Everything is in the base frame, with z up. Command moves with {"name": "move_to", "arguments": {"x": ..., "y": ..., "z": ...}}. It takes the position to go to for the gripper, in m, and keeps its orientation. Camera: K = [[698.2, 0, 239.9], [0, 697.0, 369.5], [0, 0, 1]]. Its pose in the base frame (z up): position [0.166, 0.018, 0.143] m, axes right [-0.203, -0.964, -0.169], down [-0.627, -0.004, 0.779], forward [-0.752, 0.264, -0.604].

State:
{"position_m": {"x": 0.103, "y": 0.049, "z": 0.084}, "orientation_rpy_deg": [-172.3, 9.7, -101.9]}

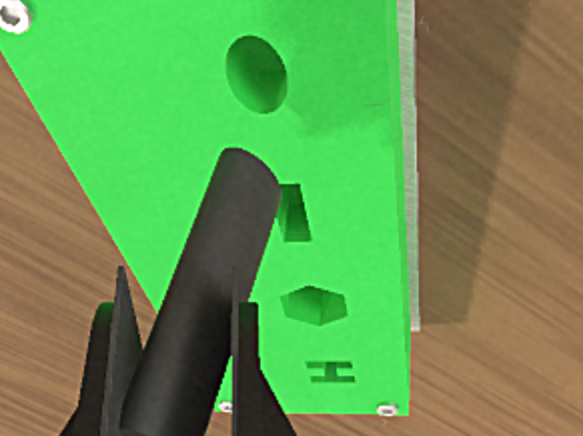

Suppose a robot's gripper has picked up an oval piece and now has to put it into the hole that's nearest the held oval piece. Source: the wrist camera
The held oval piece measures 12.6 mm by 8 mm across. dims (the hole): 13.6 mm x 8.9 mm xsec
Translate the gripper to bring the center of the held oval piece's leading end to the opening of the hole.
{"name": "move_to", "arguments": {"x": 0.111, "y": 0.049, "z": 0.071}}
